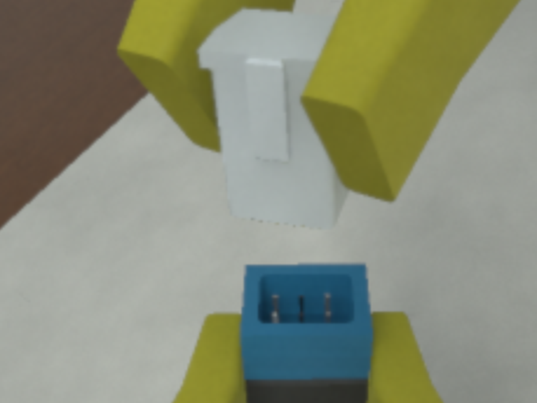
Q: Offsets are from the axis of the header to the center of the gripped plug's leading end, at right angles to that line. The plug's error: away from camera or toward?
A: Toward the camera.

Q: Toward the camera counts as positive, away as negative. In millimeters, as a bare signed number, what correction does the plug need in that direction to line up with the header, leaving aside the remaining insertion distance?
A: -5

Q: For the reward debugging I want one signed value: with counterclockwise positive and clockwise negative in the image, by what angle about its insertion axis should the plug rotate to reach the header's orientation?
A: 16°

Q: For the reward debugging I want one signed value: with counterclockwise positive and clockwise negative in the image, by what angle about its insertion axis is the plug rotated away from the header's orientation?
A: -16°

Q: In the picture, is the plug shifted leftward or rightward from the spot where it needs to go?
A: It's shifted leftward.

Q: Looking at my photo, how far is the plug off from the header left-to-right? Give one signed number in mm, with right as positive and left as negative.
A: -2 mm

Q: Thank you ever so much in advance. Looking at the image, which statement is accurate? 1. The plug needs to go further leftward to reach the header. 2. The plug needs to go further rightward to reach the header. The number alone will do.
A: 2

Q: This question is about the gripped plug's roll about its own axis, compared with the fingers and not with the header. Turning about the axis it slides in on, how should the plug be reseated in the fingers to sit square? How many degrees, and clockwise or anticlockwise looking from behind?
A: 13 degrees clockwise
